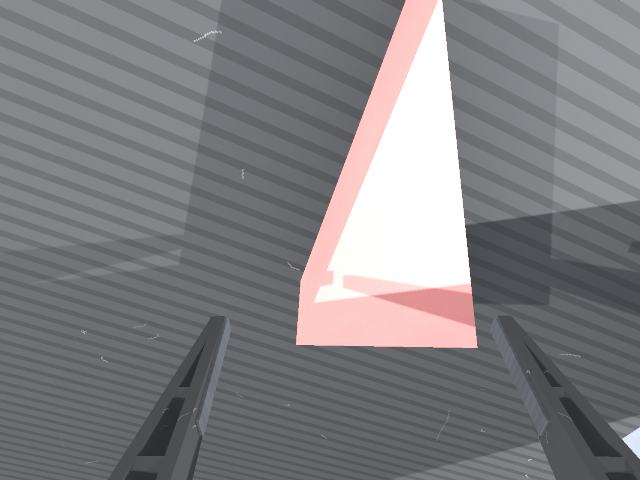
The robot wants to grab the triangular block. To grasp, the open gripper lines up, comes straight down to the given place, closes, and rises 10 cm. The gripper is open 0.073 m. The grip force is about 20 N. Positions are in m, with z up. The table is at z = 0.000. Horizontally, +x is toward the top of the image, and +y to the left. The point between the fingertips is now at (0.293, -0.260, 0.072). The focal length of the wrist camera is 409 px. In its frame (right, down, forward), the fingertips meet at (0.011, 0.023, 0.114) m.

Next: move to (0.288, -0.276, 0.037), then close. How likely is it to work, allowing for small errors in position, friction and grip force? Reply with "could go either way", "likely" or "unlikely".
likely

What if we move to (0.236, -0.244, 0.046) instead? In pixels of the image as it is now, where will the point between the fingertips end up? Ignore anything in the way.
(309, 378)

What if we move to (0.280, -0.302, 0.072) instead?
(500, 356)
